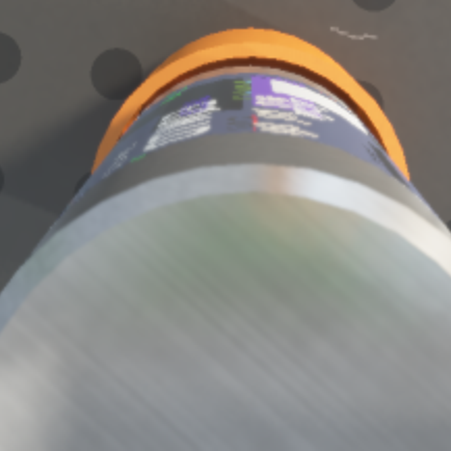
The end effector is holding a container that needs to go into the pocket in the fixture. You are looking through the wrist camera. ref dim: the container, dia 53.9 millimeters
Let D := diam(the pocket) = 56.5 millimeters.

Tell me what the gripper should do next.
It's lined up and straight, so guide it straight in.
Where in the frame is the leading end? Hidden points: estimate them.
(247, 208)
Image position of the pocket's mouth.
(250, 204)
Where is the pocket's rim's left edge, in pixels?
(102, 205)
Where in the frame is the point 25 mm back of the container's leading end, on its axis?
(247, 244)
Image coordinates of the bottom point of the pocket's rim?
(250, 353)
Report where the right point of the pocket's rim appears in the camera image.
(397, 203)
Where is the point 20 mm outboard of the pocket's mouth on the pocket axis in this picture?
(251, 231)
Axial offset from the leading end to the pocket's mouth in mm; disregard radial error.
Unclear when looking along the axis: about 0 to 5 mm. A look from the side would help.
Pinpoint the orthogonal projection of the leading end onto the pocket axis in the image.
(250, 207)
